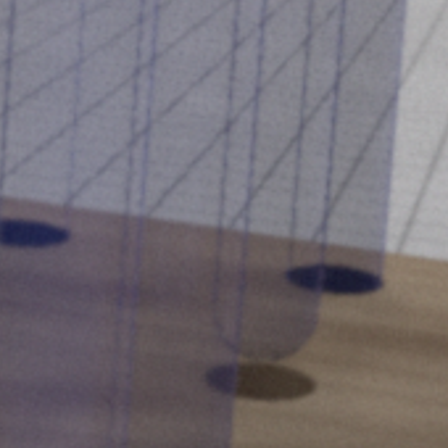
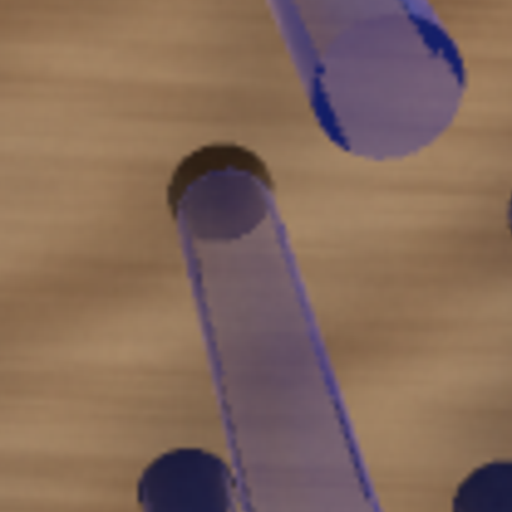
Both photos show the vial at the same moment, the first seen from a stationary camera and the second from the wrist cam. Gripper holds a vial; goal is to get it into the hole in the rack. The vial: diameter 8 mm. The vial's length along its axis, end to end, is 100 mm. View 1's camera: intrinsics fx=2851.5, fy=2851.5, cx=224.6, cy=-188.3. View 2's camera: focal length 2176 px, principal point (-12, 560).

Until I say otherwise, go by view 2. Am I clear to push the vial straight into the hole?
Yes. It's lined up and straight, so push it straight in.

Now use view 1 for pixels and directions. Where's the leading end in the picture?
(261, 357)

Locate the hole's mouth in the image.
(260, 381)

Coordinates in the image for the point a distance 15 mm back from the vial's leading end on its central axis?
(277, 163)

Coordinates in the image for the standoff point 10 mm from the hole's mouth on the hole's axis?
(270, 252)

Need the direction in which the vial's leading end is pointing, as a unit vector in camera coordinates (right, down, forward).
[-0.08, 0.99, 0.14]

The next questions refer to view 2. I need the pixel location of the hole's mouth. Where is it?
(220, 193)

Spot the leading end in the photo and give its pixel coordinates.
(222, 201)

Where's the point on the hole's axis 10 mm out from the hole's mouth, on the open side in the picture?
(233, 241)

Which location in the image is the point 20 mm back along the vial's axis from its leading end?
(252, 305)

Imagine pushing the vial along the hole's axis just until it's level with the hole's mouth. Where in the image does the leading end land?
(220, 193)

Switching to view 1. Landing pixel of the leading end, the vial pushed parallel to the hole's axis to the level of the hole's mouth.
(260, 381)
